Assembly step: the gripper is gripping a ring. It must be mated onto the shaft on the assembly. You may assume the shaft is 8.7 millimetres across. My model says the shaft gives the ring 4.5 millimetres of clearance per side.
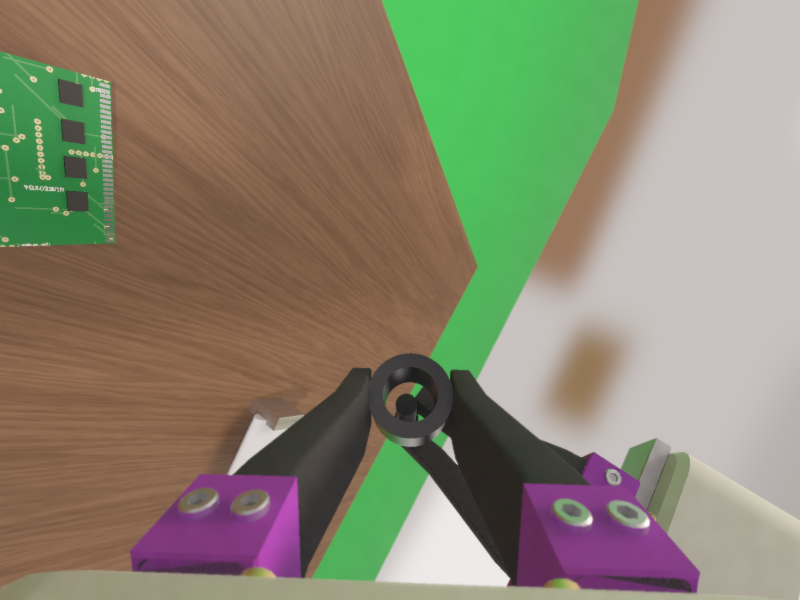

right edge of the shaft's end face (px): x=417, y=404
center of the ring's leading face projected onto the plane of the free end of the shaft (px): x=409, y=414
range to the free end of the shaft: 15.2 cm
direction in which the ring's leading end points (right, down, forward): [0.02, 0.50, 0.87]
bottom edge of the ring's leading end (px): x=410, y=446
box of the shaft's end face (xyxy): [395, 393, 417, 415]
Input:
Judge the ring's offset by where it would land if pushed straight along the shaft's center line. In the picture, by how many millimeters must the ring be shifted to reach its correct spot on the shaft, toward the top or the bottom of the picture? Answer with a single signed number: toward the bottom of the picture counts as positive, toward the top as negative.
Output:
-3.9 mm
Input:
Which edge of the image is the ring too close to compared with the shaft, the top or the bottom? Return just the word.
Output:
bottom
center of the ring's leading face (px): x=410, y=406
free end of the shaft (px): x=406, y=404
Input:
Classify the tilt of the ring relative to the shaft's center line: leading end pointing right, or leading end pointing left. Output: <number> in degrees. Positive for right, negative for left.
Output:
-0.1
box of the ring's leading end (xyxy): [372, 370, 447, 446]
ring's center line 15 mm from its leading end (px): x=410, y=395
